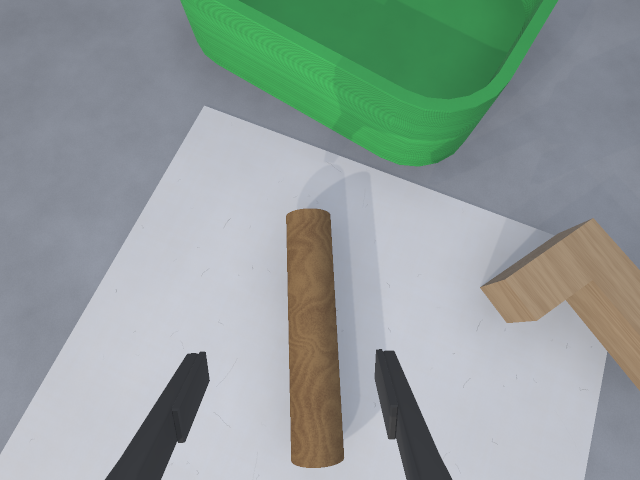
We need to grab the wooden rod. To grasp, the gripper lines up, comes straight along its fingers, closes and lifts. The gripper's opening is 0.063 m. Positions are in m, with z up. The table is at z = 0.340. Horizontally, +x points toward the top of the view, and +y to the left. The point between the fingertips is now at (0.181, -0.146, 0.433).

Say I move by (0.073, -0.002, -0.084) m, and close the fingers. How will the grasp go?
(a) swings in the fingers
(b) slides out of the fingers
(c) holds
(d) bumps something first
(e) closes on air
c

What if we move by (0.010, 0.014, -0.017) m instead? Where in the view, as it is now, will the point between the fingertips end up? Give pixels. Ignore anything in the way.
(263, 336)

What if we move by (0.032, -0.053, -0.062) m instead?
(393, 297)

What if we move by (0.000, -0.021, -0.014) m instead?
(344, 362)

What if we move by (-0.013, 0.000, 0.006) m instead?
(289, 405)
